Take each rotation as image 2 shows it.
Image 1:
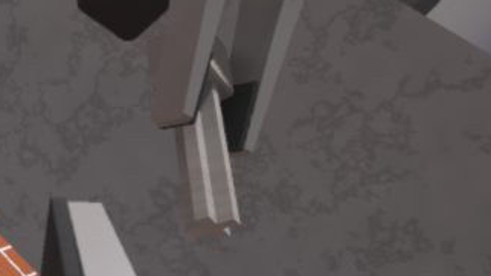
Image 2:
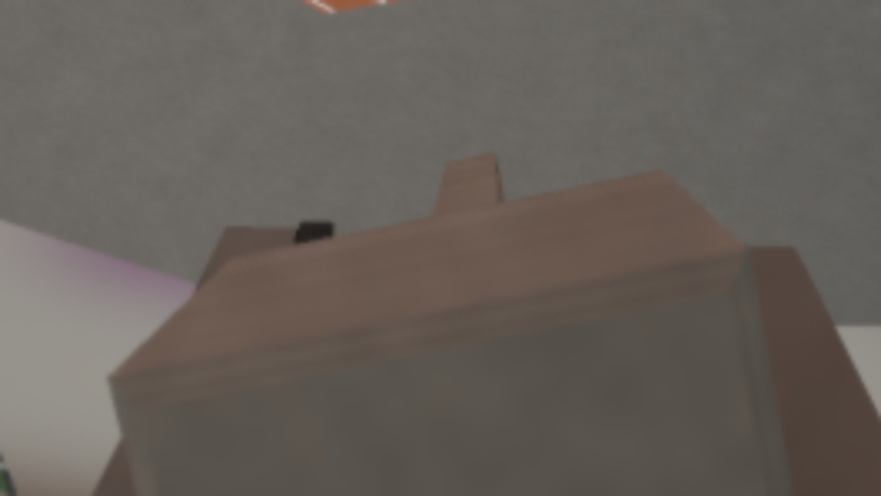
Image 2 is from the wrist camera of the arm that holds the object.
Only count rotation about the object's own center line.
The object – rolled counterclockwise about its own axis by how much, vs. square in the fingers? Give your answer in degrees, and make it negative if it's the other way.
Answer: +13.9
